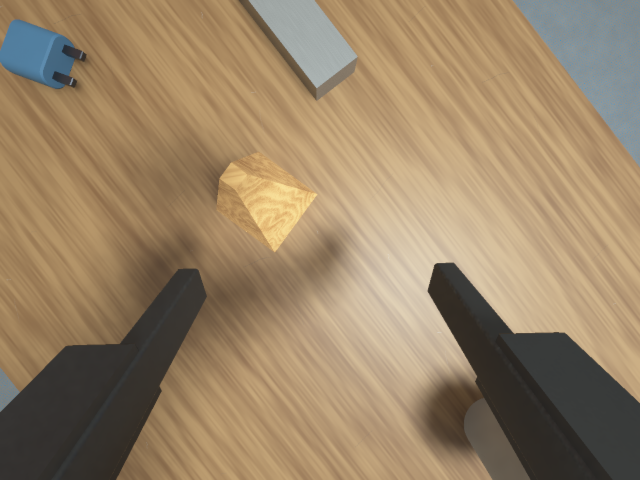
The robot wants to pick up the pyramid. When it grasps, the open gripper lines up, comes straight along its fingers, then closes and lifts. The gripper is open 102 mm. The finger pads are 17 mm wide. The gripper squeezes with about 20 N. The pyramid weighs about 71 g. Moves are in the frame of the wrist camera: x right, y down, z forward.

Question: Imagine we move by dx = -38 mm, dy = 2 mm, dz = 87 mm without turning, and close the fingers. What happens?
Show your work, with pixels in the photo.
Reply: Open fingertips: (206, 266) and (335, 263)
Their height above the table: 8 mm
Way in: clear.
Between the pads: nothing. They close 9 mm short of it.
Answer: The fingers miss it, and close on air.

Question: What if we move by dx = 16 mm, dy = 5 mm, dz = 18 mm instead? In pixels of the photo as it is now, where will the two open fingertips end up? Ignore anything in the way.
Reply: (250, 287) and (445, 282)

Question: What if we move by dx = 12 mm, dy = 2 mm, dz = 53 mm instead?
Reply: (258, 271) and (413, 268)

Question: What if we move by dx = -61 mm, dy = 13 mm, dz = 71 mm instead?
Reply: (165, 283) and (304, 280)

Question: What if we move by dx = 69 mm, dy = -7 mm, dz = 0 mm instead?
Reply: (357, 267) and (583, 261)
